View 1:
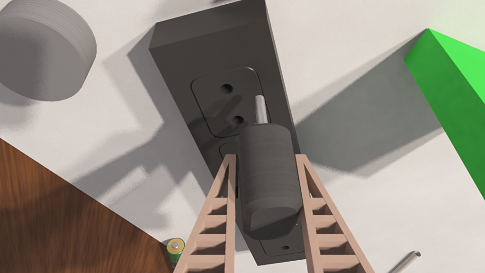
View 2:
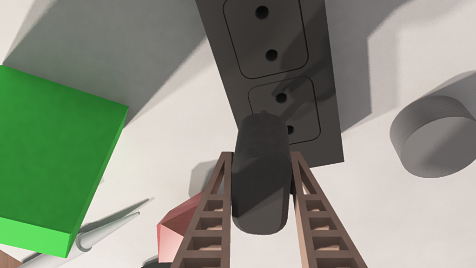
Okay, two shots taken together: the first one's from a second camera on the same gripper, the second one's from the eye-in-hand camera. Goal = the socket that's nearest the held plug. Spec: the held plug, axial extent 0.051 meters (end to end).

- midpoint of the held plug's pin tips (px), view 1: [257, 111]
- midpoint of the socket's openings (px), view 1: [232, 105]
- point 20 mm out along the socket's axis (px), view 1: [232, 136]
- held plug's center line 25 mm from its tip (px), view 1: [264, 162]
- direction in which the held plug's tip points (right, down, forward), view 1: [-0.08, -0.83, 0.56]
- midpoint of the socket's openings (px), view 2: [285, 114]
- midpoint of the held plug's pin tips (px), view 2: [262, 132]
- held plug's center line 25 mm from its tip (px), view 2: [261, 159]
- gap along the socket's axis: 0.0093 m
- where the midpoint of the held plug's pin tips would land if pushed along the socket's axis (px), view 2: [262, 121]
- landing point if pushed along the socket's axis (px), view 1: [256, 98]
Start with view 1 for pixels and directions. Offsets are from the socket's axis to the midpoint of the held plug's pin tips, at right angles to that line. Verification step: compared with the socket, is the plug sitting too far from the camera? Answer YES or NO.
NO
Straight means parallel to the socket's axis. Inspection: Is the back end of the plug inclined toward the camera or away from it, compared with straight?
The back end is inclined 12° away from the camera.
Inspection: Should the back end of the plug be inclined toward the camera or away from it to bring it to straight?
The back end should be inclined 12° toward the camera.
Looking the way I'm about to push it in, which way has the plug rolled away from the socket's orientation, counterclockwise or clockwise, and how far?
Clockwise, 15°.
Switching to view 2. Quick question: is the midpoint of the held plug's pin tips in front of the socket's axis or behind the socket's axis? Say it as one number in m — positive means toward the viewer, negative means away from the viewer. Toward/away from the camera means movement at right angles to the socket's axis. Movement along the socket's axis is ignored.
-0.0024
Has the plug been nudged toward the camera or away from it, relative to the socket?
Away from it
